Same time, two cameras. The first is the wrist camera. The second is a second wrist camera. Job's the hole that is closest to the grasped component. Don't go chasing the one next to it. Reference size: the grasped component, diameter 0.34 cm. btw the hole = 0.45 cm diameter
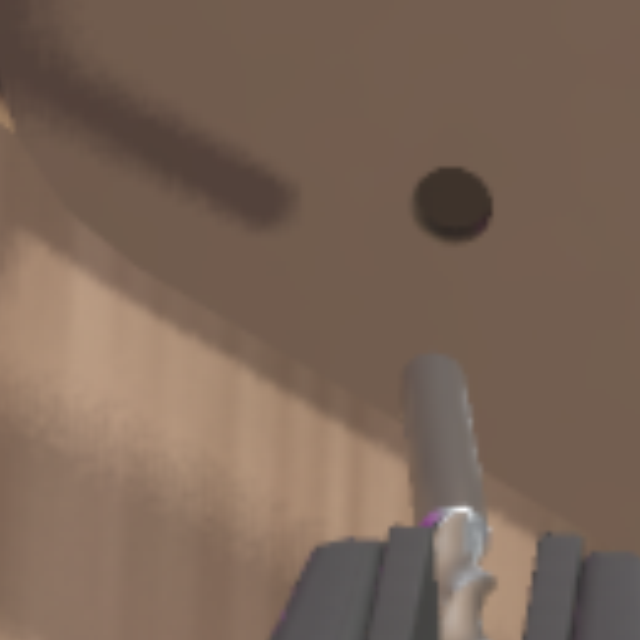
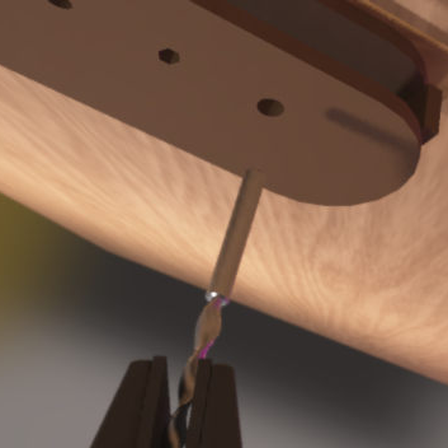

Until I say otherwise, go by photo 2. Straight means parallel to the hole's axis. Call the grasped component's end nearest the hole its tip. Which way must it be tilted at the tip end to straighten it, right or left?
left
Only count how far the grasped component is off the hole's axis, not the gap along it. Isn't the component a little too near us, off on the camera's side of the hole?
Yes
